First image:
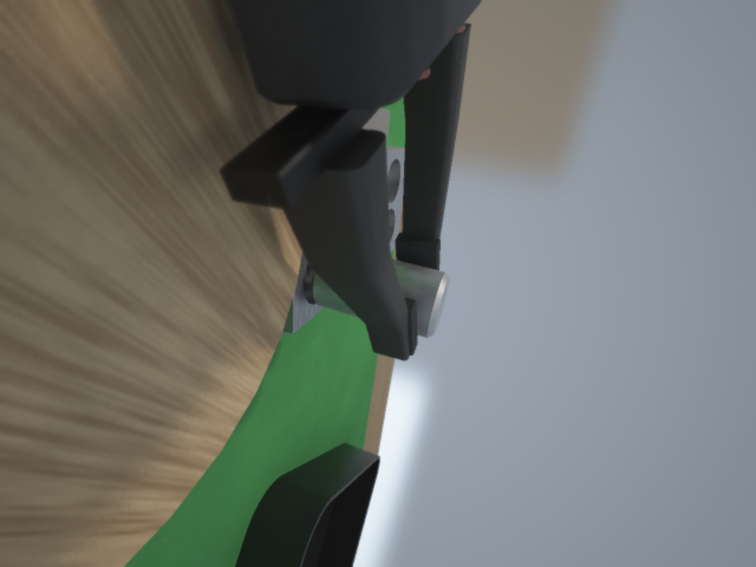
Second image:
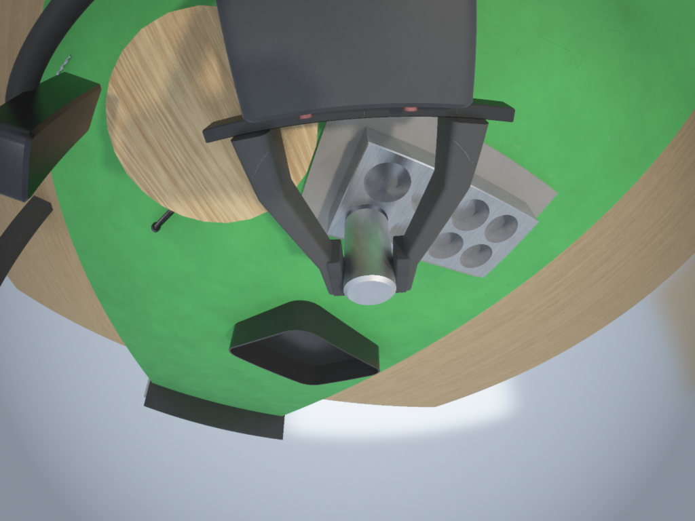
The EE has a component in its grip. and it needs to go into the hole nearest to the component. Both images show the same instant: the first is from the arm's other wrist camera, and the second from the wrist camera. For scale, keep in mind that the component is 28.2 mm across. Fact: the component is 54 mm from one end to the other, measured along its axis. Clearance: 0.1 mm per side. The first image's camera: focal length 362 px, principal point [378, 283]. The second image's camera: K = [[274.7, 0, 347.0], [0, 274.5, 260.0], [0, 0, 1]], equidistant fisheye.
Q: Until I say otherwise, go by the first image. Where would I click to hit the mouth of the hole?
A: [319, 274]
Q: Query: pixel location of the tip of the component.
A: [324, 274]
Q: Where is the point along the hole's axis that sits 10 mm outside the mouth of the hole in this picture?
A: [339, 278]
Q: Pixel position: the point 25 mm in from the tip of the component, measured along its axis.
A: [376, 288]
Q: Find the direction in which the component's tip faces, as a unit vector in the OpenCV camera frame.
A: [-0.93, -0.25, 0.25]
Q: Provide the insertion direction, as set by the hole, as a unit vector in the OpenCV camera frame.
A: [-0.93, -0.22, 0.28]
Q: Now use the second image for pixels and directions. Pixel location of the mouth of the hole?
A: [366, 221]
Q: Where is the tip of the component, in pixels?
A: [366, 223]
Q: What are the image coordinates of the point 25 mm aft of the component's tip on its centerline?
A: [367, 252]
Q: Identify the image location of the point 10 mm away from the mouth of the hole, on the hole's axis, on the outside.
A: [367, 231]
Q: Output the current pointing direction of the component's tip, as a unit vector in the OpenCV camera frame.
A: [0.00, -0.78, 0.63]
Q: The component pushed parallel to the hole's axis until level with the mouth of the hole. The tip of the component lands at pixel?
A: [365, 220]
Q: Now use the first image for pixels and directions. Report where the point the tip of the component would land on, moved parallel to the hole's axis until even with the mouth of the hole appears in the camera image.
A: [319, 273]
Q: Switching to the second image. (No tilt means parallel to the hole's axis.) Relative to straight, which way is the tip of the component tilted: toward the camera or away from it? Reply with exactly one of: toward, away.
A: toward
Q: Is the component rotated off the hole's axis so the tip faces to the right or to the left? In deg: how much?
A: 0°
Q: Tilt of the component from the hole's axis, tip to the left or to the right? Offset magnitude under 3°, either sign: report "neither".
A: neither
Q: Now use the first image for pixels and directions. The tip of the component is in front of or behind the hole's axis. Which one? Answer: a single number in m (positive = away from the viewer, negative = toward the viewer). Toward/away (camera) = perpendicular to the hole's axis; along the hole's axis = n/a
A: -0.0010
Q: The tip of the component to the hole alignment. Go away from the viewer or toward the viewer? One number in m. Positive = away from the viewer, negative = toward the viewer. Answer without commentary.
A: +0.0010
